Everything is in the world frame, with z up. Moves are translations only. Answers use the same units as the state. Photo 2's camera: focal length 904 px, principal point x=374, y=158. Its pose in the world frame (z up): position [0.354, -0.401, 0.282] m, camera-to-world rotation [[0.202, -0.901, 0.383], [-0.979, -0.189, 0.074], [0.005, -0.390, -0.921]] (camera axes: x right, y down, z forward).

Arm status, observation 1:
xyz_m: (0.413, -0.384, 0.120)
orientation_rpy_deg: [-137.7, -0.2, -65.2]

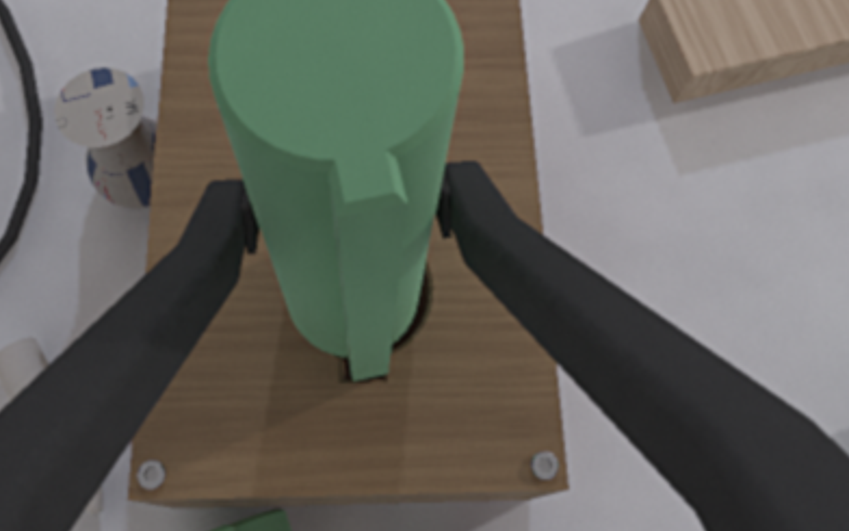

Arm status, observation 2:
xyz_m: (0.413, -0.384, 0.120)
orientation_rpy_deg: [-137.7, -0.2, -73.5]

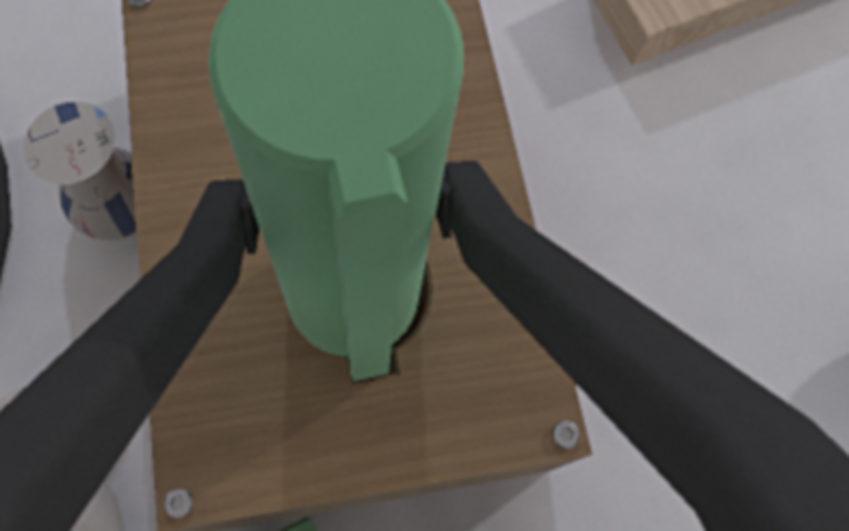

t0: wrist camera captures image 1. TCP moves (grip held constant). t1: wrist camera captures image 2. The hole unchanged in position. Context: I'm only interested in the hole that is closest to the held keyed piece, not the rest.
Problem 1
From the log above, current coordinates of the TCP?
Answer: (0.413, -0.384, 0.120)

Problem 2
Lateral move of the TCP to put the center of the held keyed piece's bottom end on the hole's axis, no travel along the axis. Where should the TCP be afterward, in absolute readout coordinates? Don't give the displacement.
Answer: (0.415, -0.386, 0.120)

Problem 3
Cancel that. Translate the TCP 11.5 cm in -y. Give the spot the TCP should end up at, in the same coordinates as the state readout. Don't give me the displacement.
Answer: (0.413, -0.499, 0.120)
